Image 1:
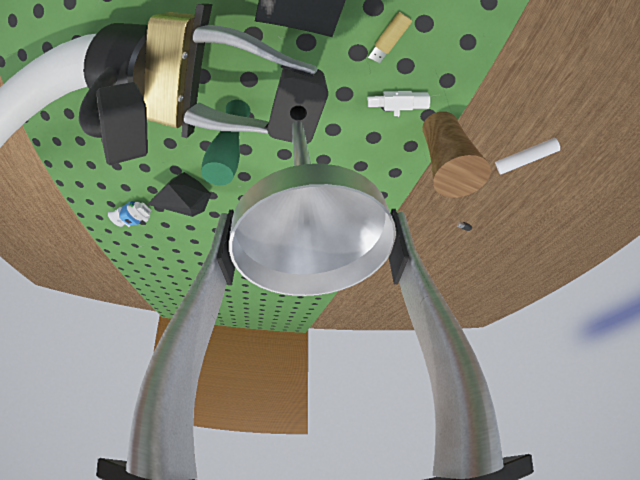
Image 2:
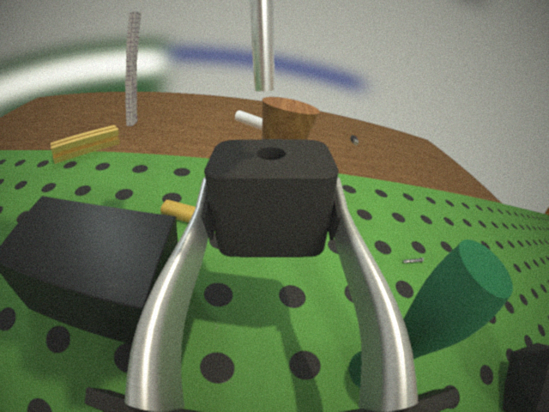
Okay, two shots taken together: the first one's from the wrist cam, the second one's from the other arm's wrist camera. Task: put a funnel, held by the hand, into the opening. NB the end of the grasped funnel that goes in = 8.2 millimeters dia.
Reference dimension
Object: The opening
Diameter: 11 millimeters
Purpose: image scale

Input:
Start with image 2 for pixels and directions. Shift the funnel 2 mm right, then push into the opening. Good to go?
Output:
No. Tilt the funnel's rear end 3.6 degrees toward the camera, pivoting on its tip. Then make that move, and guide it straight in.
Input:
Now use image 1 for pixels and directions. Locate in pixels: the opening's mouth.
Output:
[298, 113]
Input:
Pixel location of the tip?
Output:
[297, 125]
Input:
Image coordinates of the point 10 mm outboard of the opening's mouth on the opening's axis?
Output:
[298, 119]
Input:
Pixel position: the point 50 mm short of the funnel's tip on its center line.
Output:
[304, 175]
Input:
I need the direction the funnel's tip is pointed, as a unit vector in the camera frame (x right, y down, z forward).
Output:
[-0.11, -0.74, 0.67]
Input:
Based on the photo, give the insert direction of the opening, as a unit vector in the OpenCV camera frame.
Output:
[-0.04, -0.75, 0.66]
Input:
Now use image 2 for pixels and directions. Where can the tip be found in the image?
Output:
[264, 90]
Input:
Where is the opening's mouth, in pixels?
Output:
[271, 153]
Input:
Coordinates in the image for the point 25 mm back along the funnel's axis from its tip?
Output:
[261, 16]
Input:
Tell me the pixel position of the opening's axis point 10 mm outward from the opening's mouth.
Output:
[271, 127]
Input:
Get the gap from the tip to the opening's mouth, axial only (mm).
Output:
24 mm
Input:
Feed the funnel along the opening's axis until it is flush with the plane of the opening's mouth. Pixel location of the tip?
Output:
[265, 154]
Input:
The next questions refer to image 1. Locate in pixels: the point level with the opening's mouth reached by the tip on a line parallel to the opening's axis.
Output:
[298, 109]
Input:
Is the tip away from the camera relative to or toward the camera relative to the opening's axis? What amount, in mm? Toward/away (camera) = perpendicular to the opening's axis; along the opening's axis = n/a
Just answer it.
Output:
Toward, 2 mm
